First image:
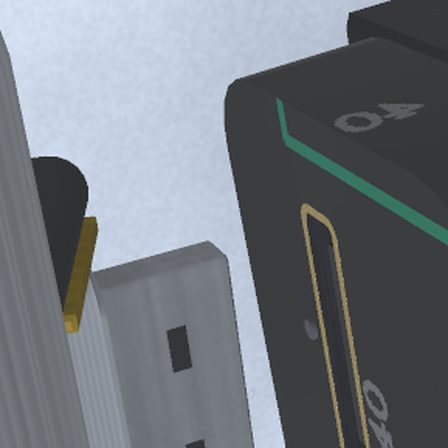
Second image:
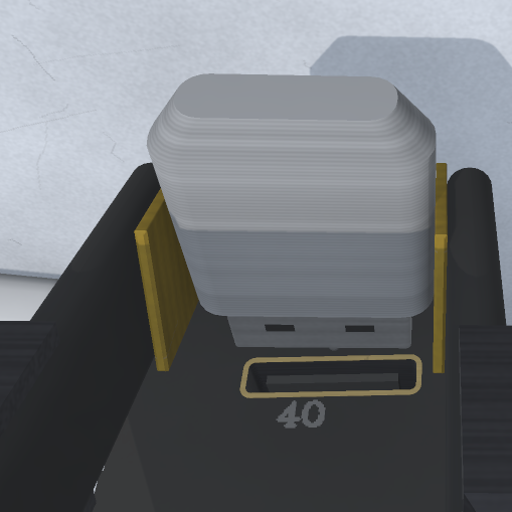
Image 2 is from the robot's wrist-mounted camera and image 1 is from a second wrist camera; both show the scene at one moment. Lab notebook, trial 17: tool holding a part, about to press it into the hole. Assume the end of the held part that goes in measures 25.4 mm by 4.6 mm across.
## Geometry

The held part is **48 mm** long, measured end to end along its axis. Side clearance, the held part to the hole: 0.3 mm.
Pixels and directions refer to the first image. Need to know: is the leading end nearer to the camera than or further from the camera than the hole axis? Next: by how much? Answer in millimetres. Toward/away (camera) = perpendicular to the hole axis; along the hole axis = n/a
Further, 1.4 mm
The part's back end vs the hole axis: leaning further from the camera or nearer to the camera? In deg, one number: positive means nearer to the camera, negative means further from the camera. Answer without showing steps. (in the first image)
+1
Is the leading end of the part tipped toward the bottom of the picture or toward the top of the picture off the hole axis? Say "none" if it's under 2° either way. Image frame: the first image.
Down
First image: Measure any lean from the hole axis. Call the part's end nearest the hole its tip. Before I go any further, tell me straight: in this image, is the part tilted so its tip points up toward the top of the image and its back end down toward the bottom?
No
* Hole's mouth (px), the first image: [339, 351]
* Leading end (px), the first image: [237, 377]
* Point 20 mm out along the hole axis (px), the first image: [131, 429]
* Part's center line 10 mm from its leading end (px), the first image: [130, 410]
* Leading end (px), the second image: [324, 334]
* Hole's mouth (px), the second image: [331, 376]
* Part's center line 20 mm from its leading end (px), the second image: [311, 252]
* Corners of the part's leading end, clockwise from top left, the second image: [239, 320], [411, 322], [411, 349], [234, 347]
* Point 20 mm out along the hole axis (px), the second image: [311, 305]
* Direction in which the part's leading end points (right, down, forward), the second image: [-0.04, 0.66, 0.75]
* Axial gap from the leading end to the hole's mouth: 9.3 mm
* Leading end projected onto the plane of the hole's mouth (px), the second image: [333, 366]
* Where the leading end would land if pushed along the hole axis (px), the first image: [330, 342]
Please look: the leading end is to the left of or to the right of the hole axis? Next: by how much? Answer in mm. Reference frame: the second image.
Right, 0.7 mm
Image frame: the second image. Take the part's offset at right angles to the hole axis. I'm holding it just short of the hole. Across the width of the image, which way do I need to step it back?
To the left.
